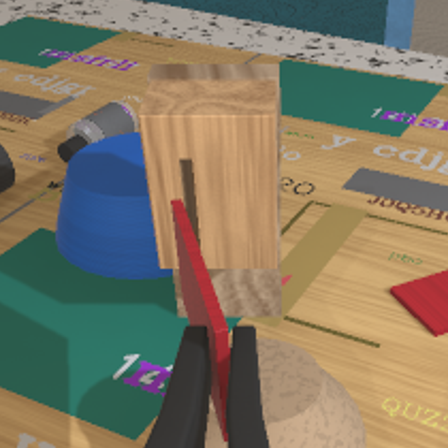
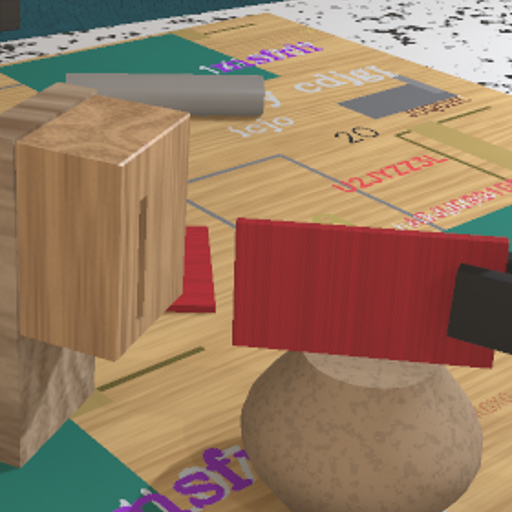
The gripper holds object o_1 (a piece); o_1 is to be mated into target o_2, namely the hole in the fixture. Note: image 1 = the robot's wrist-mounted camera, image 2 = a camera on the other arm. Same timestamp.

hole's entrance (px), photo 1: [190, 210]
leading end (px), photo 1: [182, 252]
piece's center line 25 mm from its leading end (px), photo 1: [198, 303]
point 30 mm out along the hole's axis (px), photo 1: [179, 268]
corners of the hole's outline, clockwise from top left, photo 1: [178, 159], [192, 159], [201, 256], [189, 256]
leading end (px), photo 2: [234, 282]
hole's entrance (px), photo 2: [141, 260]
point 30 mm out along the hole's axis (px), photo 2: [264, 291]
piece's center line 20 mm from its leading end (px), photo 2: [325, 290]
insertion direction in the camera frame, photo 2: [-0.90, -0.21, 0.37]
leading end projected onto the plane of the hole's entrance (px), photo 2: [141, 259]
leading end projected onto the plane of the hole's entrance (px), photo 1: [190, 209]

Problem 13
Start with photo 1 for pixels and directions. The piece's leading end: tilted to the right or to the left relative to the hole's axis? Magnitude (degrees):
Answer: 15 degrees left

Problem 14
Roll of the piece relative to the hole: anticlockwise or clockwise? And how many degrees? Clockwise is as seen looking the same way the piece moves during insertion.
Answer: 0 degrees

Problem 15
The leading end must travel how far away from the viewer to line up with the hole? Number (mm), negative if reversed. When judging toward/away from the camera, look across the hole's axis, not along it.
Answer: 0.3

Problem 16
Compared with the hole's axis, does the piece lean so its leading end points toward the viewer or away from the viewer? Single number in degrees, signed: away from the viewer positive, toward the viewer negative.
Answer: 6

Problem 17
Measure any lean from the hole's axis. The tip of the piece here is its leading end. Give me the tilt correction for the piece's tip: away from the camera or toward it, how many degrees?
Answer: Toward the camera, 6°

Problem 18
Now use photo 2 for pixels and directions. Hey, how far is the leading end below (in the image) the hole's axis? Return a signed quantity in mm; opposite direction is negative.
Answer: -0.3

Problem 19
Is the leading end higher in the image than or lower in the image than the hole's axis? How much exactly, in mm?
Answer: 0.3 mm higher
